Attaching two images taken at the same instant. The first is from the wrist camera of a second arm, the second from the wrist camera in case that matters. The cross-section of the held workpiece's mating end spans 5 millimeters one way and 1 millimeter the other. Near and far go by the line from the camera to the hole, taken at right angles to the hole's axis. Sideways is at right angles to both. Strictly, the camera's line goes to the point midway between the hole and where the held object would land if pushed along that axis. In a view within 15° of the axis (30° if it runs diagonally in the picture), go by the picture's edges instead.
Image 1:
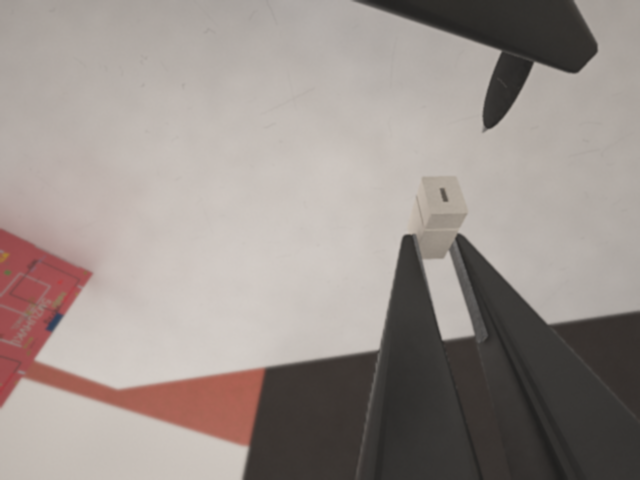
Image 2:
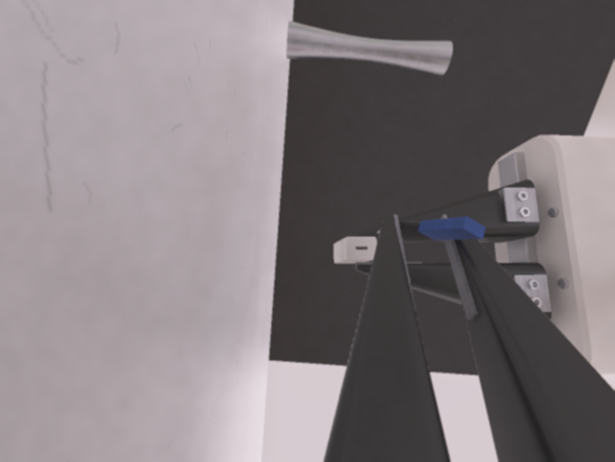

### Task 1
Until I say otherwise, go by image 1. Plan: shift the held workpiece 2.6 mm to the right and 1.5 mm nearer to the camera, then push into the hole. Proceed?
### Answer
No. That move goes the wrong way. Tilt the held workpiece's back end 17 deg further from the camera, pivoting on its leading end. Twist it 18 deg anticlockwise, as seen from its back end. Shift the held workpiece 2.6 mm to the left and 1.5 mm nearer to the camera. Then slide it straight in.
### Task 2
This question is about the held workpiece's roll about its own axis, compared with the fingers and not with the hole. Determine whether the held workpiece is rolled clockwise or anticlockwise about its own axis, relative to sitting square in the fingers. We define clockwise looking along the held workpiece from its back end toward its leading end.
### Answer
clockwise
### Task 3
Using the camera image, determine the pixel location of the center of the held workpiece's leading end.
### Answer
(483, 128)
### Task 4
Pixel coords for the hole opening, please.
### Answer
(444, 194)
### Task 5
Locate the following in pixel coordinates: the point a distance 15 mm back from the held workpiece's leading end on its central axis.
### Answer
(509, 74)
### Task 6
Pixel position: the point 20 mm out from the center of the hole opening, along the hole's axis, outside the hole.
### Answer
(468, 133)
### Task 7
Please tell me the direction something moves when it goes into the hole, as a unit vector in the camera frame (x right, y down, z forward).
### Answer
[0.03, 0.57, 0.82]
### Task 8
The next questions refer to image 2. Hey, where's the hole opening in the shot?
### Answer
(361, 247)
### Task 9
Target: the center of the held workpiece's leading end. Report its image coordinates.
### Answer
(379, 233)
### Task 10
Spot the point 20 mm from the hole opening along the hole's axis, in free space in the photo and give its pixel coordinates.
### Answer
(379, 241)
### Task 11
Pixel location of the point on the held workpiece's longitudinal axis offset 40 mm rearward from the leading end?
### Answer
(472, 228)
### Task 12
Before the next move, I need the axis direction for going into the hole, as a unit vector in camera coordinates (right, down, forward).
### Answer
[-0.17, 0.16, 0.97]
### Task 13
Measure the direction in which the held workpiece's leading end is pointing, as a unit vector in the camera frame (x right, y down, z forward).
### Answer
[-0.42, 0.03, 0.91]
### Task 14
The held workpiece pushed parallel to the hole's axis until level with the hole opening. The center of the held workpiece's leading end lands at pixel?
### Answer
(361, 241)
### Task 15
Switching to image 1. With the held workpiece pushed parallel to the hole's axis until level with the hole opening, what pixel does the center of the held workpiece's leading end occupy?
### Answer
(454, 193)
